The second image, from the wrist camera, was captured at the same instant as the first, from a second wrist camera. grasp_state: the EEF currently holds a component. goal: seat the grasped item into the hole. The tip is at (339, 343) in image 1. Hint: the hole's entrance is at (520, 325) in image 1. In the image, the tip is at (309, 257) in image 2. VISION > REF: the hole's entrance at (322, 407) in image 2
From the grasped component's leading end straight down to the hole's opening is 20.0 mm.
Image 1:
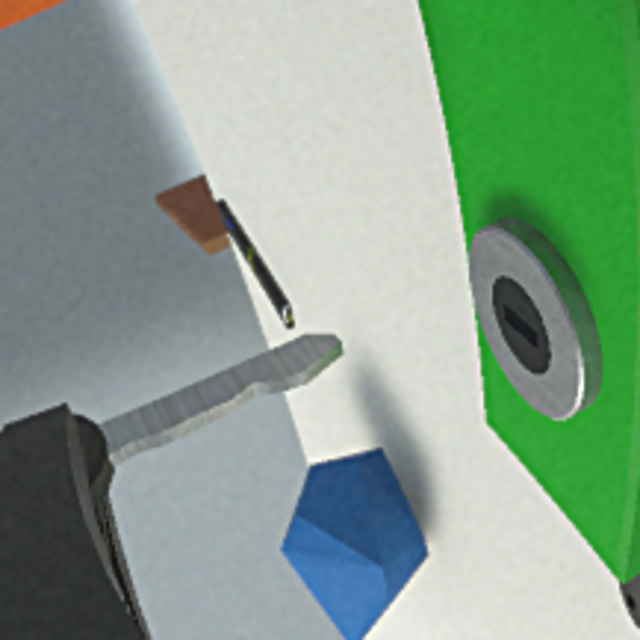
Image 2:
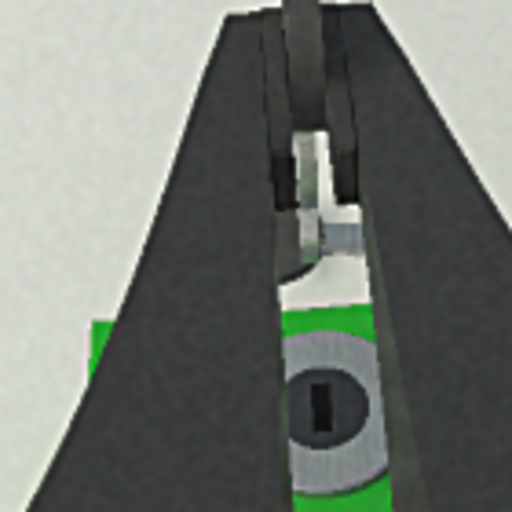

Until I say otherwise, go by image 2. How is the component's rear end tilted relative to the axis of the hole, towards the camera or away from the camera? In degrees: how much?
Towards, 1 degree
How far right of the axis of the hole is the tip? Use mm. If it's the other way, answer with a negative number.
-0.4
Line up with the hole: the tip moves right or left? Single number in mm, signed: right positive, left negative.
0.4
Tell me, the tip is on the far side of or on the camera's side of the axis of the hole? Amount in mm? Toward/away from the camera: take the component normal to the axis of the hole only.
Far side, 12.4 mm
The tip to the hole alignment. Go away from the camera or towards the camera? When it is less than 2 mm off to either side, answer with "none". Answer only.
Towards
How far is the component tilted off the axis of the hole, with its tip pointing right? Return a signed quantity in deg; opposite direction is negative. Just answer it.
-1
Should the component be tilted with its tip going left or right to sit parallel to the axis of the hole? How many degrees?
Right, 1 degree
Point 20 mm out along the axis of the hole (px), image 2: (318, 340)
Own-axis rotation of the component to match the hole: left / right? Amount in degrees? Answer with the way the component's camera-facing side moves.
0 degrees
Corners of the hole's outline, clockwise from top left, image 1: (503, 301), (537, 332), (538, 350), (504, 319)
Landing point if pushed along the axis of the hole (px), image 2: (314, 331)
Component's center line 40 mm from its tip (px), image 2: (301, 45)
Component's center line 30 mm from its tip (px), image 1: (123, 439)
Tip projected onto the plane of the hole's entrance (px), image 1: (468, 280)
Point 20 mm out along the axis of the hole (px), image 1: (382, 396)
